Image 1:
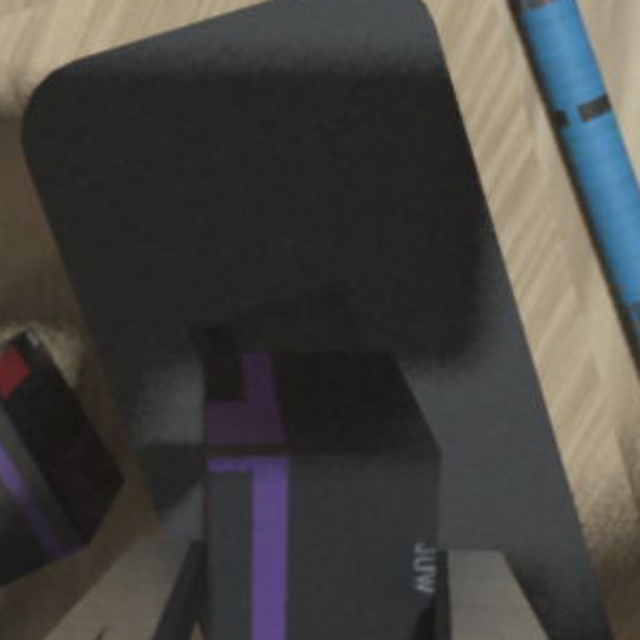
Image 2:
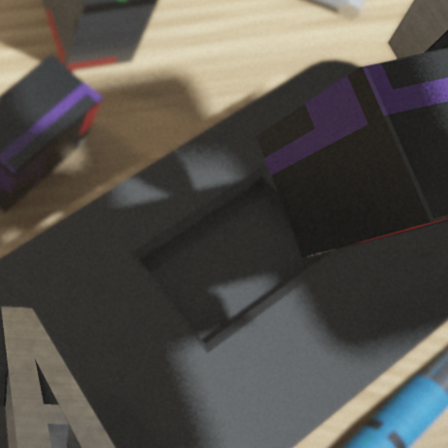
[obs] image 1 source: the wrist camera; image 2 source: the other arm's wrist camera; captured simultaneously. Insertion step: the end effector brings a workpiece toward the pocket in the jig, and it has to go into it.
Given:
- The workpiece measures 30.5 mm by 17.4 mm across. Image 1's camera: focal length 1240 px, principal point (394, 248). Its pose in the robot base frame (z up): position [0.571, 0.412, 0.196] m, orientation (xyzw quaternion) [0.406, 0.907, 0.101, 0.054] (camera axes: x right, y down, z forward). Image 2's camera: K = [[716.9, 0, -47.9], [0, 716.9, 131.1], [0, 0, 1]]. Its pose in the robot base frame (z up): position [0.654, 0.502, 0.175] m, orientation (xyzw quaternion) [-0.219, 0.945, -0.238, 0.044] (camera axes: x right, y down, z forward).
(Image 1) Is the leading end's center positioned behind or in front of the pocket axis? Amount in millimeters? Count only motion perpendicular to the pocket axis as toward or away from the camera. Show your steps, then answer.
Image 1: leading end at (296, 501), pocket at (309, 427)
Image 2: leading end at (377, 172), pocket at (238, 252)
Let g be the gap along the axis, d the offset away from image 1's camera, and s the offset to the right in image 1
s ≈ 0.4 mm
In image 1 it looks 7.2 mm out along the axis: 0.37 g + 0.93 d = 7.2
In image 2 it looks 21.4 mm out along the axis: 0.48 g - 0.72 d - 0.49 s = 21.4
Solving: g = 35.4 mm, d = -6.4 mm
Final answer: In front, 6.4 mm
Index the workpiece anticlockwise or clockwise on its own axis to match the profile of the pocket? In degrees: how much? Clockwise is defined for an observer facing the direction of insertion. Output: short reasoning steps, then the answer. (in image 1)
Across its leading end, its midline runs from (204, 504) to (385, 498)
Matched to the pocket, that would run from (209, 531) to (381, 472)
So it's rolled about 19° clockwise
Final answer: Anticlockwise, 19 degrees
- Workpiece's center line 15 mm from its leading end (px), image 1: (310, 577)
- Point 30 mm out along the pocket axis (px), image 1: (284, 535)
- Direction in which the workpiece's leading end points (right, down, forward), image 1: [-0.16, -0.23, 0.96]
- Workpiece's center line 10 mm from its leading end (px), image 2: (426, 152)
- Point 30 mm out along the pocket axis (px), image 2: (314, 187)
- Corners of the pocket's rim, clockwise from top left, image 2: (140, 255), (265, 172), (335, 249), (207, 342)
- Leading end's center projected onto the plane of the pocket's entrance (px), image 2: (272, 253)
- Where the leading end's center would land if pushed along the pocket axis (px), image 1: (322, 381)
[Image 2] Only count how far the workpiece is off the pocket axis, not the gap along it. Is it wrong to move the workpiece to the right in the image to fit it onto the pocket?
Yes
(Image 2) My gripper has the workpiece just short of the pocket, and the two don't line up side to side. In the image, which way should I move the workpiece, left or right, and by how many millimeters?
Left, 6.4 mm
